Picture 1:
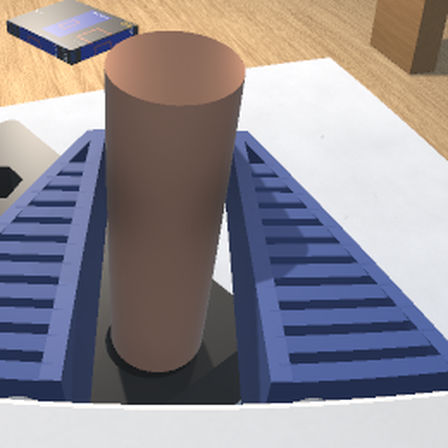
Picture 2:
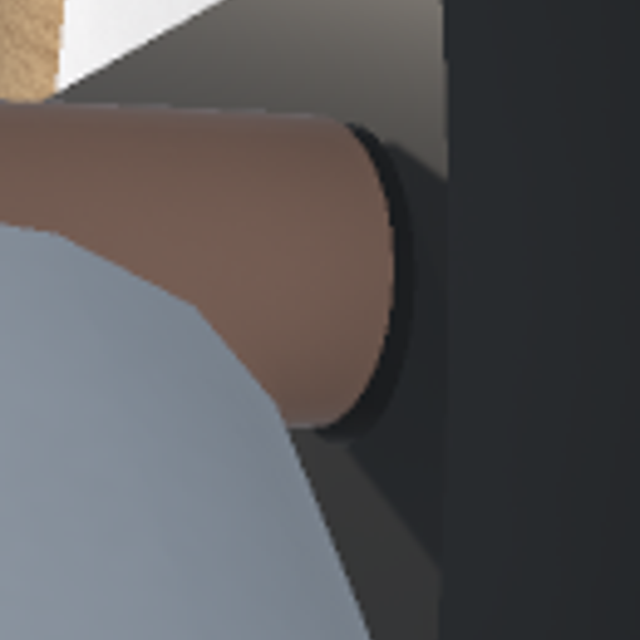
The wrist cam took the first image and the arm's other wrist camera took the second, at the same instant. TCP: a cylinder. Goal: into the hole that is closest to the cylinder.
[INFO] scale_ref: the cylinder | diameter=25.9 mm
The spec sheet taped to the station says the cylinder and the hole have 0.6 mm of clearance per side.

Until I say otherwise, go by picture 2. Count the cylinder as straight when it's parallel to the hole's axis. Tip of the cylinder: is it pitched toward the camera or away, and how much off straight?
Away, 5.6°
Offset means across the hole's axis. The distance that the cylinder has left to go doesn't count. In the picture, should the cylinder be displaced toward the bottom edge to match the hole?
Yes
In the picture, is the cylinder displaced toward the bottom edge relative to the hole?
No
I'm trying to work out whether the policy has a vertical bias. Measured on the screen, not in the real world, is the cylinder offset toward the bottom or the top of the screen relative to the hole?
Top
